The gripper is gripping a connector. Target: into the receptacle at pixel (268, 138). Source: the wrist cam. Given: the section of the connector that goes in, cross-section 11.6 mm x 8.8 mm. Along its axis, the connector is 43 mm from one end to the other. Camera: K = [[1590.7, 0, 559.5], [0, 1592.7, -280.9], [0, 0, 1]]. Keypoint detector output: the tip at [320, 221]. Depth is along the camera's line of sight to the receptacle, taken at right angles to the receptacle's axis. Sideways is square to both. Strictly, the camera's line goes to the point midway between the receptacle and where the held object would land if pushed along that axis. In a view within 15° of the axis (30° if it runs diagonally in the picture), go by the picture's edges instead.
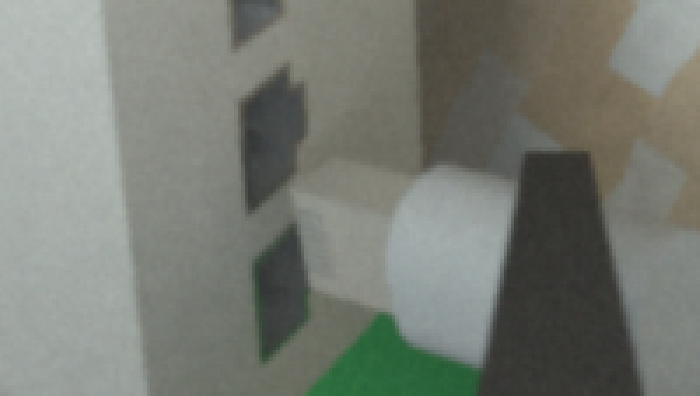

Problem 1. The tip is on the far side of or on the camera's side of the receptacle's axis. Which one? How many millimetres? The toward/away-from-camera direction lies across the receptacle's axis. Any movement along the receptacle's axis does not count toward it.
7 mm to the far side
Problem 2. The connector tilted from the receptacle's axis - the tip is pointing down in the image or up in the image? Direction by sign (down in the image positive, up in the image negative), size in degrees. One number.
2
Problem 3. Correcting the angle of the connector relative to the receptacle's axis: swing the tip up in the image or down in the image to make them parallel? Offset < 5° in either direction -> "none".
none
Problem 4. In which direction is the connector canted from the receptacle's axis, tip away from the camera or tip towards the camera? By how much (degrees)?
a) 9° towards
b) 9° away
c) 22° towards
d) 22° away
b
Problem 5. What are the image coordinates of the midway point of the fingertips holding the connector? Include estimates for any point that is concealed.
[558, 271]
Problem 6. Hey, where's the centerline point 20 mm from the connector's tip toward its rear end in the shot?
[472, 266]
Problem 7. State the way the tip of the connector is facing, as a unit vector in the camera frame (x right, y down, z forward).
[-0.82, -0.04, 0.57]
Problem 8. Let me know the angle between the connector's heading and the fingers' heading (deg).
56
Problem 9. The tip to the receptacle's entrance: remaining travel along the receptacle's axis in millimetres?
5 mm
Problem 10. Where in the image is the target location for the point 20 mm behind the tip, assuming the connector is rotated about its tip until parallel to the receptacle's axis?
[485, 279]
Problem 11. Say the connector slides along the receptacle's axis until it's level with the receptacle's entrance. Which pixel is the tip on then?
[281, 207]
